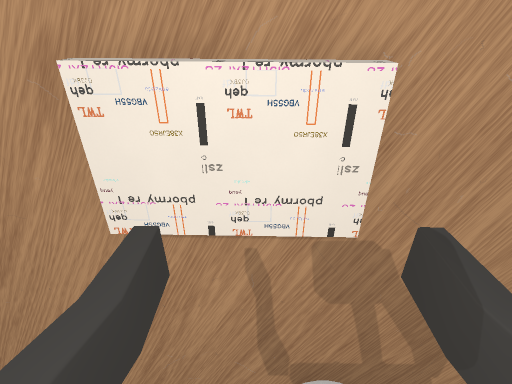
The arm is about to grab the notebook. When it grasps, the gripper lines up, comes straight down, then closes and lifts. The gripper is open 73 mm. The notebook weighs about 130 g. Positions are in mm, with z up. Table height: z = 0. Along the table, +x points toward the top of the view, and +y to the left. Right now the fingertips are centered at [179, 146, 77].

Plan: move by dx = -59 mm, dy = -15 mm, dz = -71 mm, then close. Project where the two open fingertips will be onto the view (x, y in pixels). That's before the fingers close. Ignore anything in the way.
[237, 247] and [356, 247]

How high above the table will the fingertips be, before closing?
7 mm

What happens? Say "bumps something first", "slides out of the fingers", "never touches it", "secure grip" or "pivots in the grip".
never touches it

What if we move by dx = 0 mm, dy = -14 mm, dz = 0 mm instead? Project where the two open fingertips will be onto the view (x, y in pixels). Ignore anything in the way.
[210, 253] and [455, 254]

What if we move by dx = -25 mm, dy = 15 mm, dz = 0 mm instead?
[133, 307] and [344, 309]

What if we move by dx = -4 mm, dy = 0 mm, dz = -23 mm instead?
[184, 218] and [378, 219]

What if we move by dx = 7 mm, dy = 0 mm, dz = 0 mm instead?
[161, 235] and [414, 236]

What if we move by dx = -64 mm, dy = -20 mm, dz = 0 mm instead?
[238, 368] and [416, 371]

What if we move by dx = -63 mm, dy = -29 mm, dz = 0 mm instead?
[259, 369] and [438, 371]
